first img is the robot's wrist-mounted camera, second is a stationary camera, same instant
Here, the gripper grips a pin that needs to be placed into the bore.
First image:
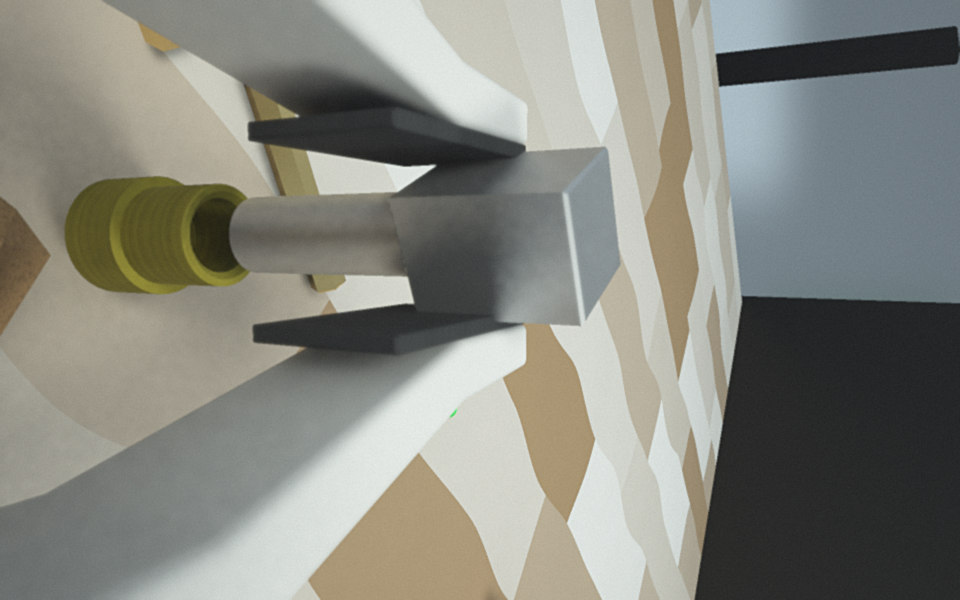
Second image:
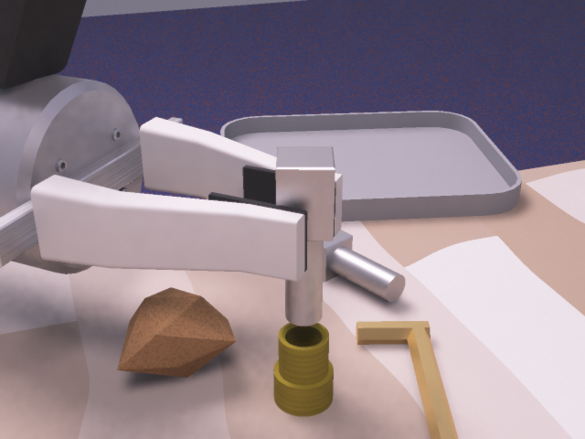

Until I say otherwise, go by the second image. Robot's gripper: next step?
It's lined up and straight, so slide it straight in.
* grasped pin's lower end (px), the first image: (258, 235)
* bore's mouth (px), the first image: (225, 235)
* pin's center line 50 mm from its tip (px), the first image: (510, 233)
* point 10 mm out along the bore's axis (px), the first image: (265, 235)
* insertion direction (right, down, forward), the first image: [-0.89, -0.04, 0.46]
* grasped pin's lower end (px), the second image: (303, 315)
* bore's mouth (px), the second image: (303, 333)
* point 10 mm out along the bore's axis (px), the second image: (303, 311)
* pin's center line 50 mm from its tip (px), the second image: (304, 192)
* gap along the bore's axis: 8.3 mm
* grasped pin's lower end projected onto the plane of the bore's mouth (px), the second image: (303, 333)
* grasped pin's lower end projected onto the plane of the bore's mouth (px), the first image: (224, 235)
